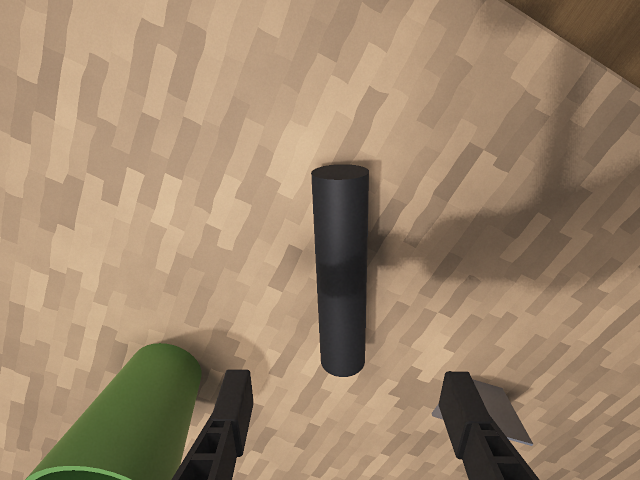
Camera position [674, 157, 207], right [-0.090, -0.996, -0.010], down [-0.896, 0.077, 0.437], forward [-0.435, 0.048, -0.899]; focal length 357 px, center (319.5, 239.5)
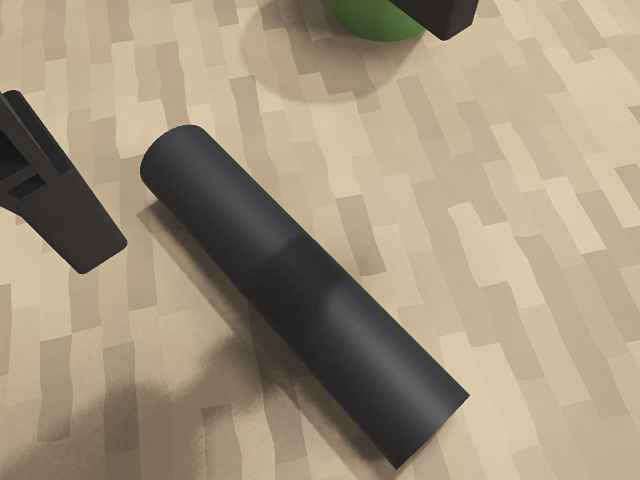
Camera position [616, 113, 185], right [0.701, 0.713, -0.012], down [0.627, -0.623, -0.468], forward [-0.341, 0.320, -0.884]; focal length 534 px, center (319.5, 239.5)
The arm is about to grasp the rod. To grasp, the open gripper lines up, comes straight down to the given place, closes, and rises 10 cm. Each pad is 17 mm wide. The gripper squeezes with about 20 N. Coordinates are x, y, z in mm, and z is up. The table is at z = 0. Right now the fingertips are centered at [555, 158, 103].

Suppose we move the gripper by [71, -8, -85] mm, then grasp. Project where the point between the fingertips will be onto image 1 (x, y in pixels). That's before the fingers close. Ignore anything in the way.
[344, 162]

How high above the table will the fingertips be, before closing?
17 mm

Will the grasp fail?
No.

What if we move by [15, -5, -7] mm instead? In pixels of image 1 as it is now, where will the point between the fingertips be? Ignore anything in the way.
[354, 346]

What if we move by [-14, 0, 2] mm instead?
[348, 414]
